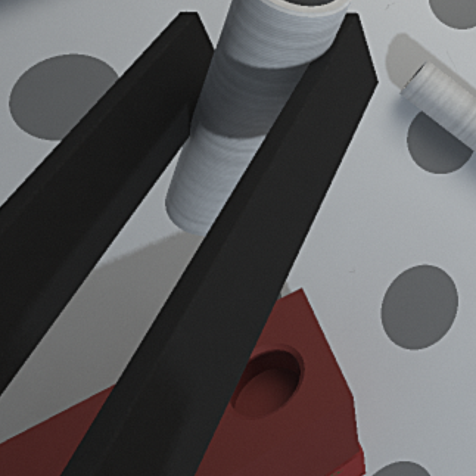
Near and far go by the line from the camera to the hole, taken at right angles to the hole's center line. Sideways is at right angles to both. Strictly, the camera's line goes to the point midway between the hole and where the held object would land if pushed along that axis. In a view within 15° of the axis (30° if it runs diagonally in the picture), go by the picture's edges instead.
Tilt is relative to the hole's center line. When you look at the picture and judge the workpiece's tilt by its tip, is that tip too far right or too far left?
The tip is too far left.
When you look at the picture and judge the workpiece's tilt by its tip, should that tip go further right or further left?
The tip should go further right.
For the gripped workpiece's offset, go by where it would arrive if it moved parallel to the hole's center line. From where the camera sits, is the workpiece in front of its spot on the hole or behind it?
in front
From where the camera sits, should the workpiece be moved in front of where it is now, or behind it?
behind
